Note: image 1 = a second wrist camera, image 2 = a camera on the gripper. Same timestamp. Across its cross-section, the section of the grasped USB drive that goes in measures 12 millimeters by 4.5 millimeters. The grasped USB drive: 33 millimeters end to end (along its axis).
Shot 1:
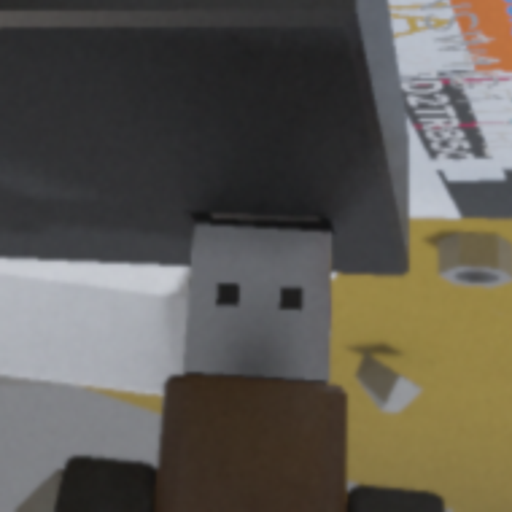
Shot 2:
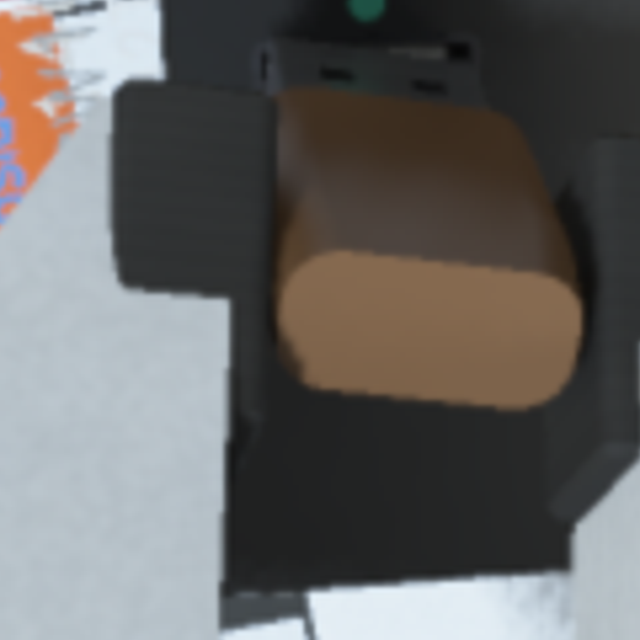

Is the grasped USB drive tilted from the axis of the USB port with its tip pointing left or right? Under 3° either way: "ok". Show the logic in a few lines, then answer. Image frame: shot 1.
Tip at [262, 230]
20 mm back along its center line: [250, 491]
If it were straight, that would be at [243, 490]
The difference has a component of 7.7 px right
At about 12.78 px/mm, that's 7.7 / 12.78 = 0.6 mm
Its tail end leans asin(0.6 / 20) = 2° that way, so its tip points left
Answer: ok
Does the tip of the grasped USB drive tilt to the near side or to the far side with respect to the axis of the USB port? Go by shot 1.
near side
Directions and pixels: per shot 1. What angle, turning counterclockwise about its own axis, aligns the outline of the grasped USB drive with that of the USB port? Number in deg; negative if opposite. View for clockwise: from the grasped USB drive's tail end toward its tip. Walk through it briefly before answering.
Across its tip, its midline runs from [194, 226] to [331, 234]
Matched to the USB port, that would run from [196, 228] to [330, 232]
So it's rolled about 10° clockwise
Answer: 10
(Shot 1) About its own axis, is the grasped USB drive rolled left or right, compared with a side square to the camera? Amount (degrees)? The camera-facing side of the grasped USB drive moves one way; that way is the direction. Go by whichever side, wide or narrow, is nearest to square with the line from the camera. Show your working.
Across its tip, its midline runs from [194, 226] to [331, 234]
Square to the camera, that would run from [194, 226] to [331, 234]
So it's rolled about 0°
Answer: 0°
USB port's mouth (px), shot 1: [262, 223]
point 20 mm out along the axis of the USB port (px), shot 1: [243, 481]
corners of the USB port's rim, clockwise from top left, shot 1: [188, 212], [329, 217], [336, 234], [200, 229]
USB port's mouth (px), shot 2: [366, 82]
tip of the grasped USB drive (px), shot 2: [367, 84]
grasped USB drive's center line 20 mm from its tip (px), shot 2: [401, 217]
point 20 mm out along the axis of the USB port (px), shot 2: [403, 257]
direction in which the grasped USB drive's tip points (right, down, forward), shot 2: [-0.14, -0.38, 0.91]
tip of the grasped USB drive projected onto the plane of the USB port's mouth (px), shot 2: [367, 80]
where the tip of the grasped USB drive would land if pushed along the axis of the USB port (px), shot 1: [263, 223]
